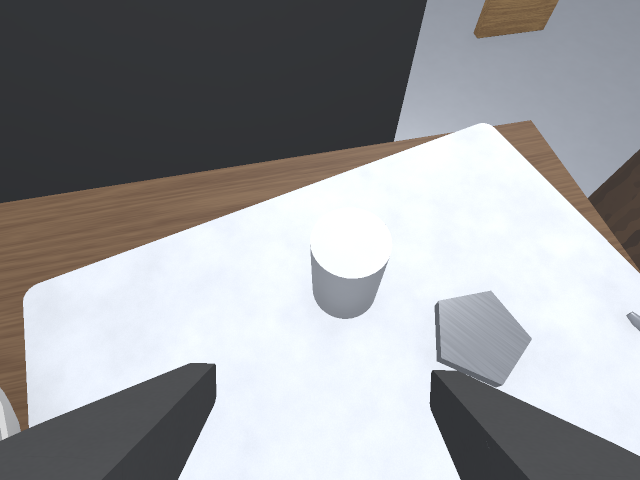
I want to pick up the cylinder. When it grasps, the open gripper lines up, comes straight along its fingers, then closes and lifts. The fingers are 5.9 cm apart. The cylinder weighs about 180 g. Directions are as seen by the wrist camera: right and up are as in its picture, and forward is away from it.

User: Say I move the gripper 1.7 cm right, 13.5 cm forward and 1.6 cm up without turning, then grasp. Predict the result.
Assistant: It slips out as the fingers close.
